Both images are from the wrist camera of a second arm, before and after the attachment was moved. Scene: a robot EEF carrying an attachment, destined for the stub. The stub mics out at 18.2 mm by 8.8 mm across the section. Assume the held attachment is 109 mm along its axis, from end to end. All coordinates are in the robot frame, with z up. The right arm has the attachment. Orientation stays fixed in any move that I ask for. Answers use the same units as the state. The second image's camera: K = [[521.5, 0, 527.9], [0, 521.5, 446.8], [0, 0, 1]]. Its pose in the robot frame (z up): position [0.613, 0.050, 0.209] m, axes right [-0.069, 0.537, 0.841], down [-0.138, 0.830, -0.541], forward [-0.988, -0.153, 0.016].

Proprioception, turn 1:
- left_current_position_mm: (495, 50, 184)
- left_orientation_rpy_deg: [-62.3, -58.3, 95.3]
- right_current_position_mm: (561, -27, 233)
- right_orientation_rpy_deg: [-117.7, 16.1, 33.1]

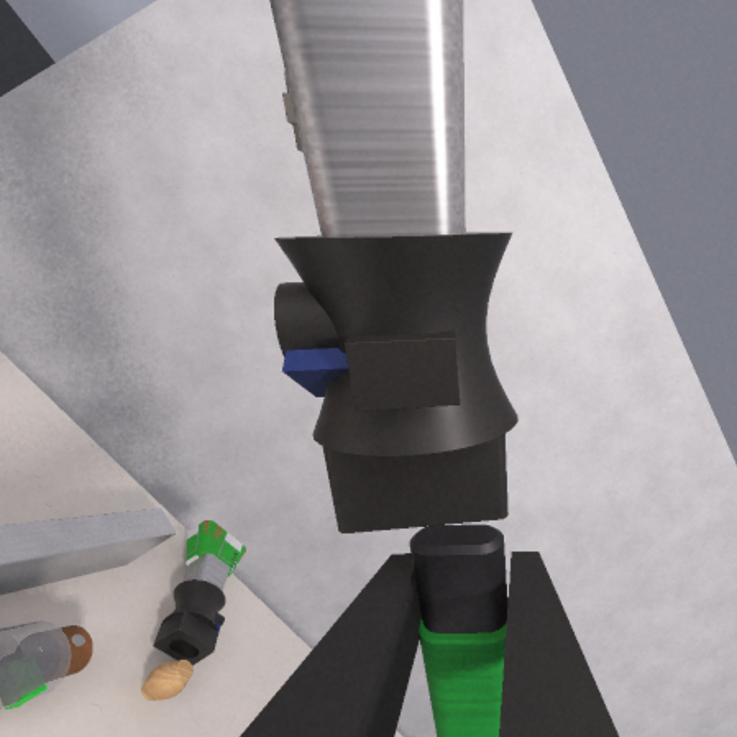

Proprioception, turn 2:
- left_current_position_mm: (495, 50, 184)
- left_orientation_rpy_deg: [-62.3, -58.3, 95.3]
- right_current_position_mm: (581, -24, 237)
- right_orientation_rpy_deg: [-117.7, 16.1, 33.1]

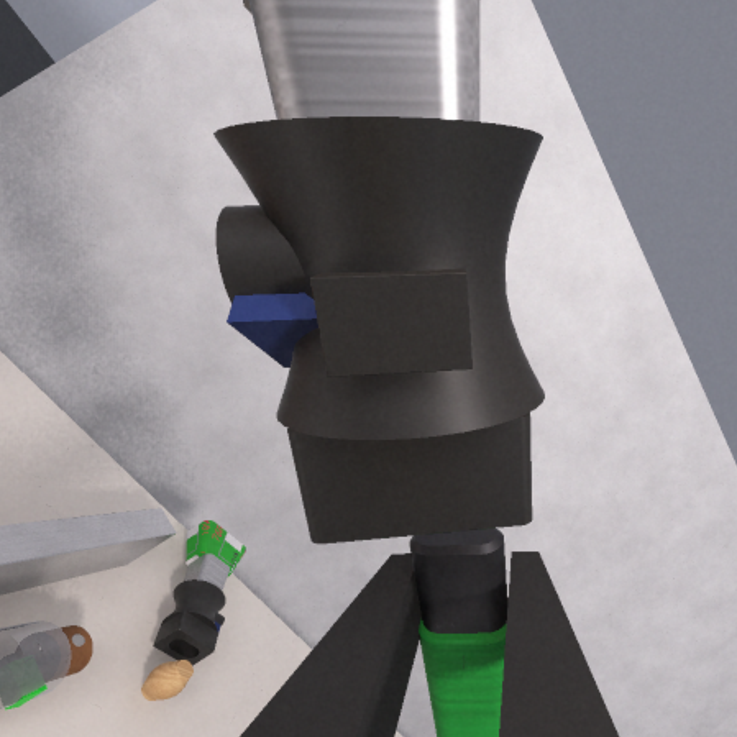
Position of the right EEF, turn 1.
(561, -27, 233)
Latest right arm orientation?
[-117.7, 16.1, 33.1]
